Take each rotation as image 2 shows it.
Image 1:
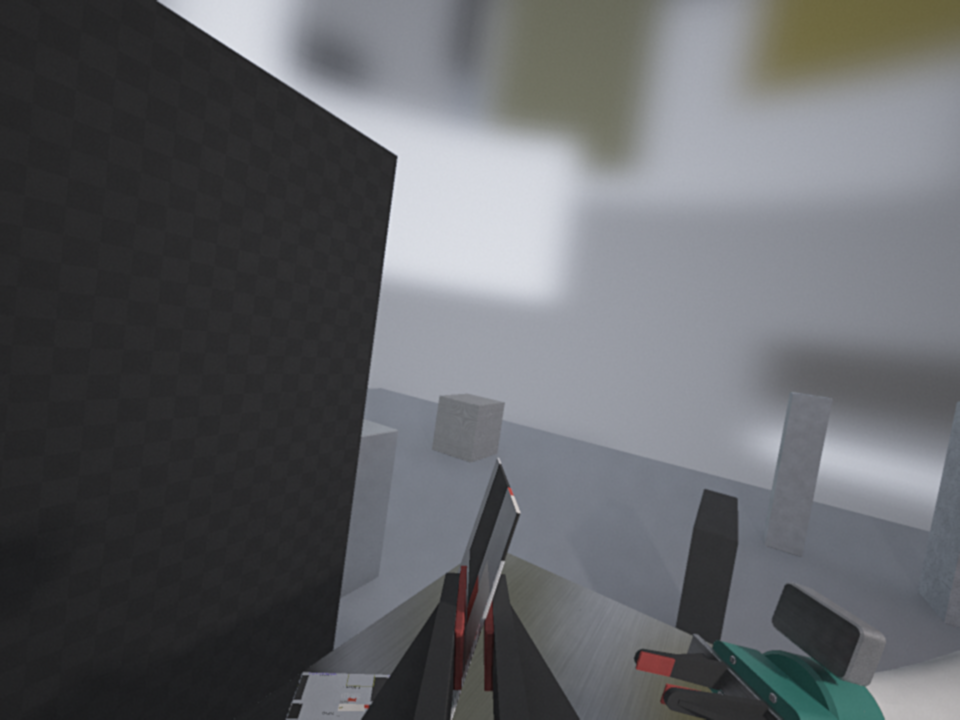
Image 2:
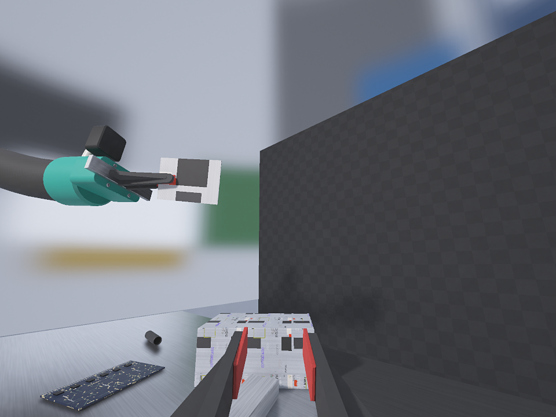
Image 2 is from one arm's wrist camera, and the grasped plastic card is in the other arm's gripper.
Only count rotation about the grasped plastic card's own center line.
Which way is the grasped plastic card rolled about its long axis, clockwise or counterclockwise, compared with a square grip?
Counterclockwise
